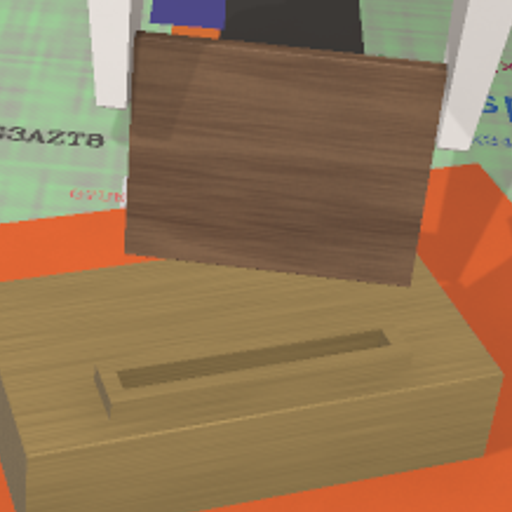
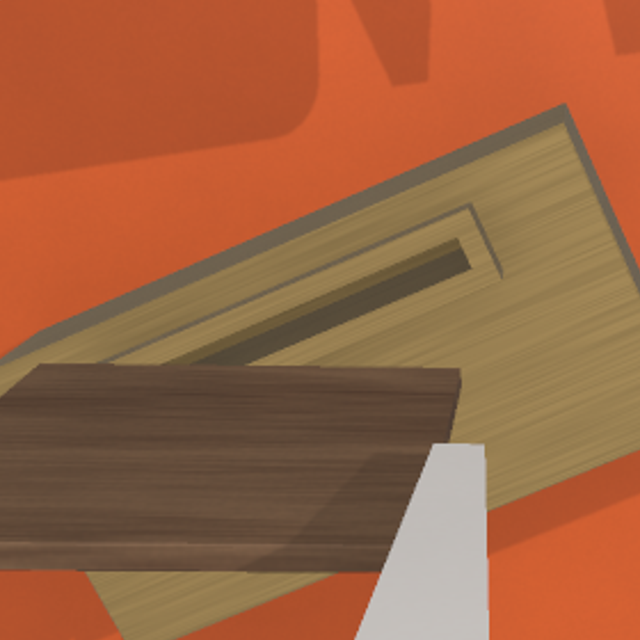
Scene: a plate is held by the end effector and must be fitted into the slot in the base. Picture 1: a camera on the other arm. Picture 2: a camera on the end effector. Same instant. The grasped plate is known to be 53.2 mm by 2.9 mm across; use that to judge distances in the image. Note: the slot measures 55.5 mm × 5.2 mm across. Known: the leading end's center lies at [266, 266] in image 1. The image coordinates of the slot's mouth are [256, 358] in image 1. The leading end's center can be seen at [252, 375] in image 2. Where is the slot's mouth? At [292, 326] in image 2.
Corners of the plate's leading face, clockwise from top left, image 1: [126, 245], [409, 279], [410, 288], [123, 254]
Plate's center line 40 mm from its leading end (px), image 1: [287, 78]
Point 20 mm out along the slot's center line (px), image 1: [267, 276]
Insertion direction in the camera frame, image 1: [-0.07, 0.83, 0.56]
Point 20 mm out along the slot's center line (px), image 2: [256, 374]
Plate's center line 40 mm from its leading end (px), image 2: [147, 529]
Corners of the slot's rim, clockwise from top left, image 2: [115, 383], [457, 237], [472, 268], [131, 413]
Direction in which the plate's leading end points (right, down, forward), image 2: [-0.02, -0.23, 0.97]
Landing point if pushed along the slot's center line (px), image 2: [294, 320]
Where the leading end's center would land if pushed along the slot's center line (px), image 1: [254, 361]
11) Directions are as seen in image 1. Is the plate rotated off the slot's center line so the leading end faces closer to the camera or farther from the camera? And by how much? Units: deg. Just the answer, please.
Closer, 1°
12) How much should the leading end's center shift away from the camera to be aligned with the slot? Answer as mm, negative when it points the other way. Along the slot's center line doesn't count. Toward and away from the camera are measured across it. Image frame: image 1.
0.9
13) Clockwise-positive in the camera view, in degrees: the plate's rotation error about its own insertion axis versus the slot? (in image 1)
25°
